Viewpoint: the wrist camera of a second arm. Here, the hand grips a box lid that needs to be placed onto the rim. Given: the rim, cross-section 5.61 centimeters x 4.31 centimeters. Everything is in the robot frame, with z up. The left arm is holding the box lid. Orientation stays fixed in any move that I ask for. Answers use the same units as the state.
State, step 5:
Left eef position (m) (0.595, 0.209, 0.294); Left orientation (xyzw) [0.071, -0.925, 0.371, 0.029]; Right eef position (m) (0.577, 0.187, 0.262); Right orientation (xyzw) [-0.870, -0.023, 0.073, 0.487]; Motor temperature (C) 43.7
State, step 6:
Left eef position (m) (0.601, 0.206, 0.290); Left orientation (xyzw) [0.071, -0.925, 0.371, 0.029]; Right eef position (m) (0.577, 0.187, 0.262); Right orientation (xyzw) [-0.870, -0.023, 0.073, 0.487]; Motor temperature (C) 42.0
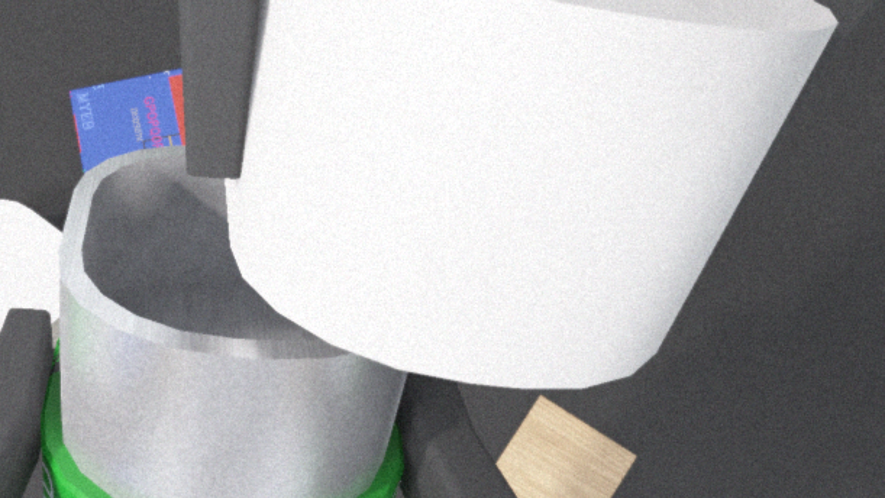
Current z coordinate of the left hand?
0.290
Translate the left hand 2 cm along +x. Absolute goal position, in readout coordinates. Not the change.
(0.621, 0.206, 0.290)
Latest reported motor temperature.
42.0 C
